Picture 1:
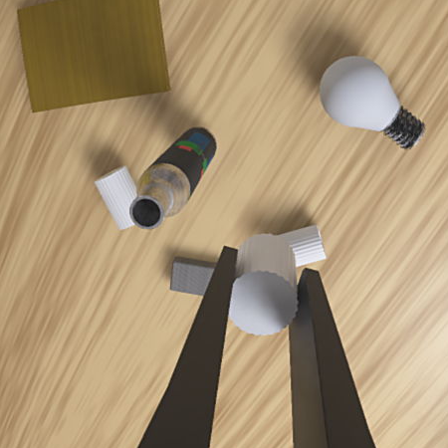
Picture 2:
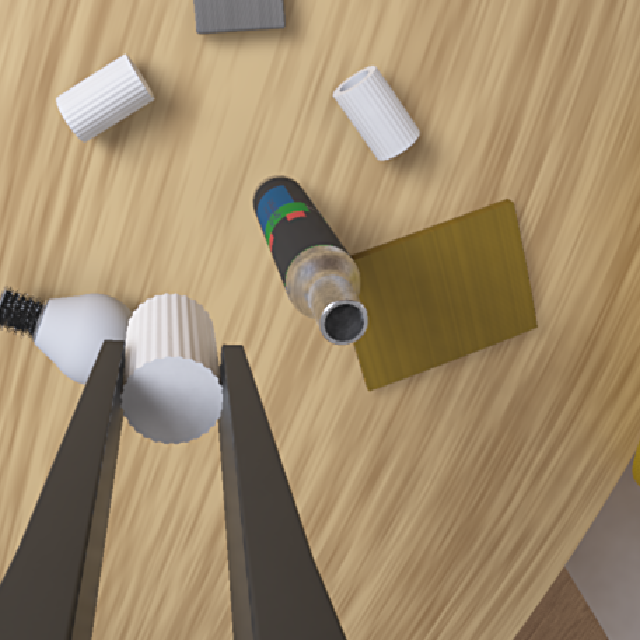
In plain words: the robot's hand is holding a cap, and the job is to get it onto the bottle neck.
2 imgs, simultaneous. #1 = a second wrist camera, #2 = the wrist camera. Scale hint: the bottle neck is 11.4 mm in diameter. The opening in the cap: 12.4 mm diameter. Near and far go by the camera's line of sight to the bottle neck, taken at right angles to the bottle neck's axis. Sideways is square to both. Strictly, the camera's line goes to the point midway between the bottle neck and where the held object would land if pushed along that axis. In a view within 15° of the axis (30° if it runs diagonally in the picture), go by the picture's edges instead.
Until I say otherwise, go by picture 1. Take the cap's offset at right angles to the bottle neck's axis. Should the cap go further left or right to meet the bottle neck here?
left
